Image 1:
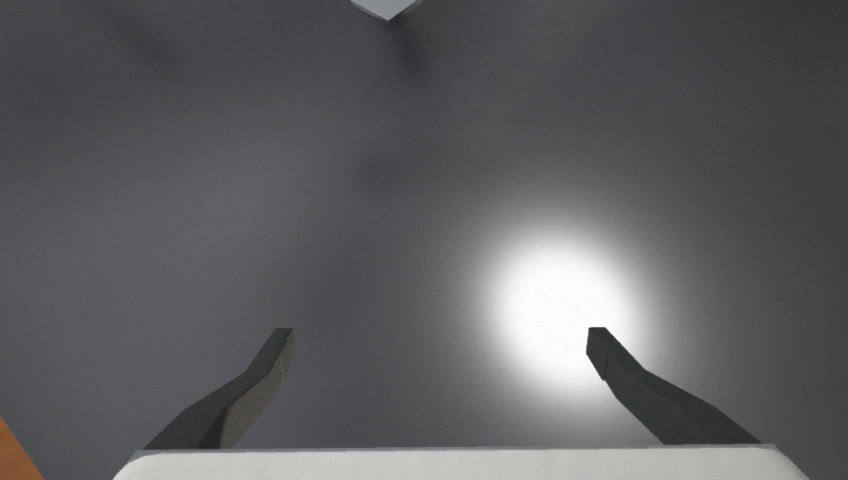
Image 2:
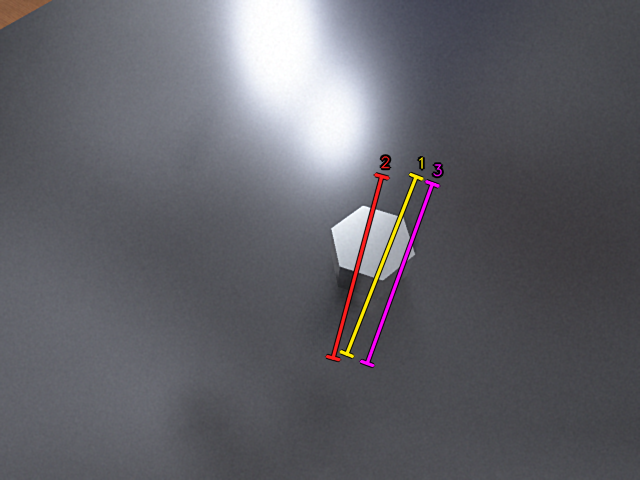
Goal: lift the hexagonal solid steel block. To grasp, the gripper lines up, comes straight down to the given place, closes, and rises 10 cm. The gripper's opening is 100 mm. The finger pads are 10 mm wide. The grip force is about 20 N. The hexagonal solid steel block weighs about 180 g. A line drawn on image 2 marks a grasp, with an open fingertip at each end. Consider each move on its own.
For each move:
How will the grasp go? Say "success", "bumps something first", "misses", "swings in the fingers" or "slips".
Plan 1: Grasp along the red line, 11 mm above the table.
success
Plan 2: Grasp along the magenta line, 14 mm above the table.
slips
